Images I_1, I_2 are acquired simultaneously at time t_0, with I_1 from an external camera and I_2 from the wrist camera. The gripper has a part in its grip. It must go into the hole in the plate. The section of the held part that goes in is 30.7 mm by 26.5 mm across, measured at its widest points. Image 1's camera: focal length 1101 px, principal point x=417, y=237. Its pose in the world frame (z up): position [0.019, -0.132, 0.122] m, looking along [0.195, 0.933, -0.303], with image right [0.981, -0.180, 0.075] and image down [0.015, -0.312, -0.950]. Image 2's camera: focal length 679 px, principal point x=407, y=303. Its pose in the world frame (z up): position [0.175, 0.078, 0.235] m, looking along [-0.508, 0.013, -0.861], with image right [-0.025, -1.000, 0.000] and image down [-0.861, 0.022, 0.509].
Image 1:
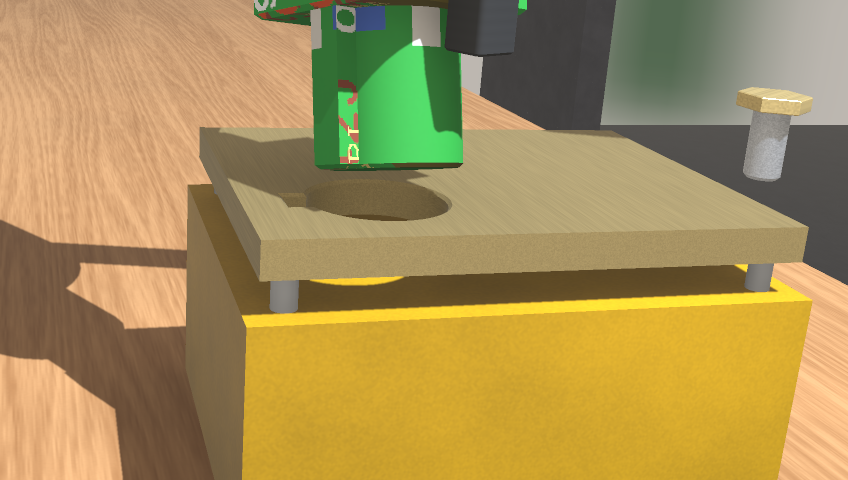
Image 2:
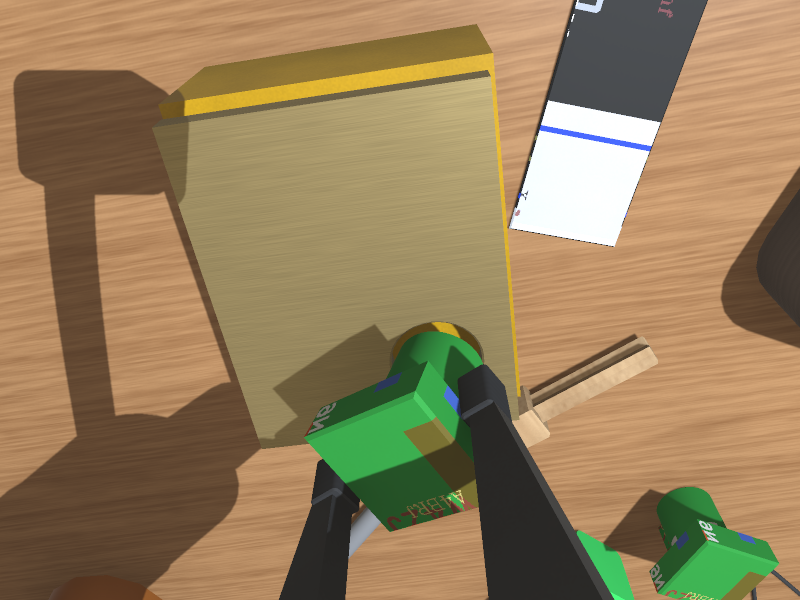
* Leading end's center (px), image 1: x=394, y=168
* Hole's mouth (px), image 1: x=377, y=198
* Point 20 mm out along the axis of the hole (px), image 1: x=384, y=97
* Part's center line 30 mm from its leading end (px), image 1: x=391, y=12
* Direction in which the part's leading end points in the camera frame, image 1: [0.02, 1.00, 0.04]
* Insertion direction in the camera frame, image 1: [-0.07, 0.95, 0.30]
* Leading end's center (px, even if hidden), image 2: x=441, y=366
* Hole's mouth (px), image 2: x=436, y=361
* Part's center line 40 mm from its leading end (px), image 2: x=403, y=463
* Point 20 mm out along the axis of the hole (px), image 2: x=439, y=402
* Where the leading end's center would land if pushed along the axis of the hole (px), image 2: x=440, y=354
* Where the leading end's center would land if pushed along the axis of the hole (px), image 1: x=392, y=200
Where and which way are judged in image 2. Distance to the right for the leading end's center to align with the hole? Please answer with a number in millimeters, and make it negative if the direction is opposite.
-1.3
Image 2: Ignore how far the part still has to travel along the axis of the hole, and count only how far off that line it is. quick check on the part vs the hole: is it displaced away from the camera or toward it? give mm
toward the camera, 2.7 mm
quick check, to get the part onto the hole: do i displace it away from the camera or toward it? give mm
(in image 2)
away from the camera, 2.7 mm
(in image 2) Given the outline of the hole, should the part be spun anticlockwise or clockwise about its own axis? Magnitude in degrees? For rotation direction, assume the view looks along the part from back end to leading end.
Clockwise, 29°
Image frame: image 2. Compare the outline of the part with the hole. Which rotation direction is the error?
Counterclockwise
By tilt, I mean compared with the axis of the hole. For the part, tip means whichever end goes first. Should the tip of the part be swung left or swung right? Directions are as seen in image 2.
It should be swung left.
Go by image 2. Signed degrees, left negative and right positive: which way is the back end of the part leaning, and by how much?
-16°
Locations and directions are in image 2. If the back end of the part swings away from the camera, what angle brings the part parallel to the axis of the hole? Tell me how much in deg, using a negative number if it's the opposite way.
-2
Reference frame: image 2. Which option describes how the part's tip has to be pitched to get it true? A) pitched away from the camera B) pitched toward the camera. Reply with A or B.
A
